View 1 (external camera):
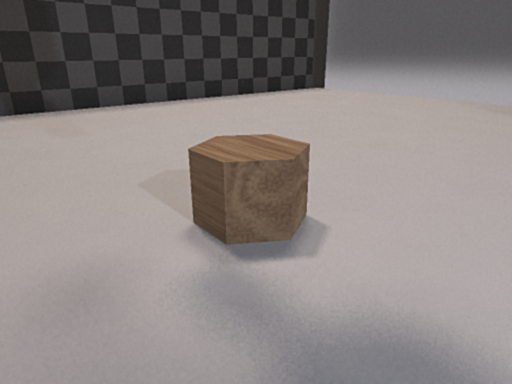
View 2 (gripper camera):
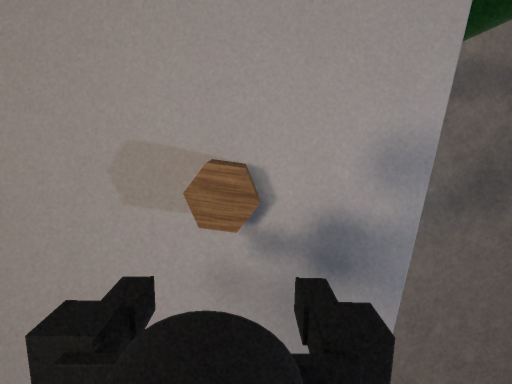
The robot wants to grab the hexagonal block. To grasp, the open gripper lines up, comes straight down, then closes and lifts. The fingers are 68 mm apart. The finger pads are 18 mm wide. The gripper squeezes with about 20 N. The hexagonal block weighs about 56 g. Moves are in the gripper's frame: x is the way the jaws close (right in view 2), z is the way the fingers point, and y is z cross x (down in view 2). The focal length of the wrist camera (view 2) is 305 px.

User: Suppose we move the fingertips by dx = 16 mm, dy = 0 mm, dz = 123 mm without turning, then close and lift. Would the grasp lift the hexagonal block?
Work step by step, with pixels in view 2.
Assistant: Open fingertips: [215, 223] and [292, 224]
Their height above the table: 13 mm
Way in: a finger hits the hexagonal block at [211, 229].
Answer: No.

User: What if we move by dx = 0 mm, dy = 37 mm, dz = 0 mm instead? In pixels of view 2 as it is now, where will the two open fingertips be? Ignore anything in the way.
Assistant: [158, 360] and [291, 360]

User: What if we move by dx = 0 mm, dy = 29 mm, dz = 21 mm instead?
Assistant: [168, 321] and [287, 322]

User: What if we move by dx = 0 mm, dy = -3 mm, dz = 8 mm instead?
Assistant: [159, 280] and [292, 281]

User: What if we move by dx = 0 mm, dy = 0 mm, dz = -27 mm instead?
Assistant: [134, 327] and [304, 328]

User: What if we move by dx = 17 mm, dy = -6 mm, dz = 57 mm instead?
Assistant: [207, 241] and [308, 242]

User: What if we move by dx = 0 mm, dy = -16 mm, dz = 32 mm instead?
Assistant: [171, 239] and [287, 241]

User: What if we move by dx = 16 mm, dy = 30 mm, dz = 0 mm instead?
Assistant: [188, 347] and [322, 348]
